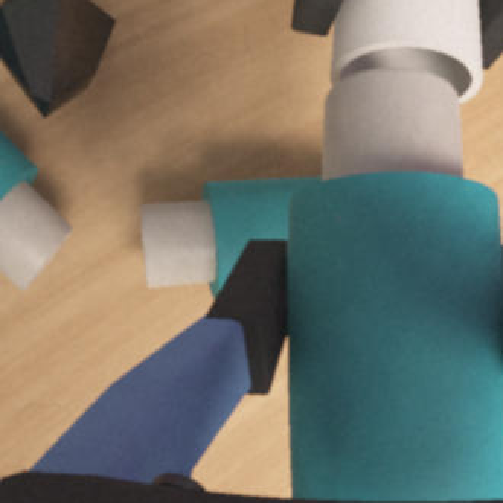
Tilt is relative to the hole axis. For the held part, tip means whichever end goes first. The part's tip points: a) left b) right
a
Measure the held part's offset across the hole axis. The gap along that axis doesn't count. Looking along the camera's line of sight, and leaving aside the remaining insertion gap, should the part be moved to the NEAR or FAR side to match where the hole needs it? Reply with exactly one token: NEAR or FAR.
FAR
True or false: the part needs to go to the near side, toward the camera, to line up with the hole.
False
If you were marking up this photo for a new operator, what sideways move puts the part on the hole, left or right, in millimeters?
Right, 3.1 mm
